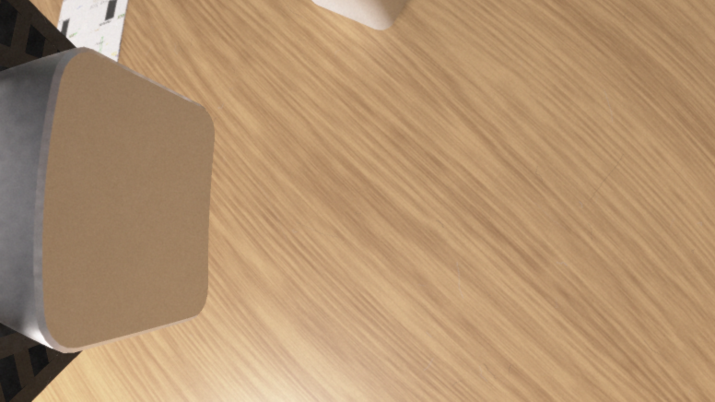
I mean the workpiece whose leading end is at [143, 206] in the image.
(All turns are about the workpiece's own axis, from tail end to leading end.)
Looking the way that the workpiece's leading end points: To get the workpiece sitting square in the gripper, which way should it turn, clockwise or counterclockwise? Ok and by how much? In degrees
clockwise, 5.0°

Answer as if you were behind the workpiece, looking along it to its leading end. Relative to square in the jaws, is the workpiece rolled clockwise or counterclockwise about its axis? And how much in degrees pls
counterclockwise, 5.0°

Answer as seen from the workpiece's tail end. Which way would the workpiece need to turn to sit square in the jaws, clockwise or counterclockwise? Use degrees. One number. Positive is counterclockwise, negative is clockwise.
-5.0
